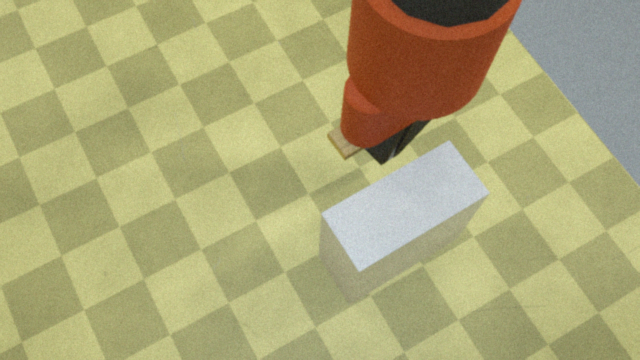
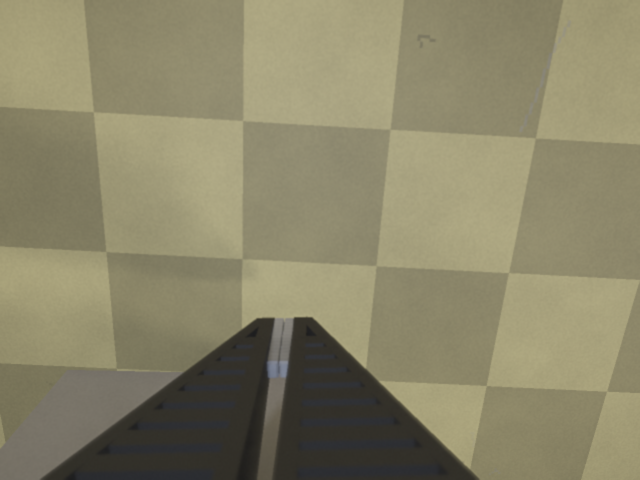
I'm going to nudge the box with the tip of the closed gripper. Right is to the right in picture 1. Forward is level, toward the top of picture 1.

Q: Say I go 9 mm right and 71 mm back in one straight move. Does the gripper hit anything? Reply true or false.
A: true
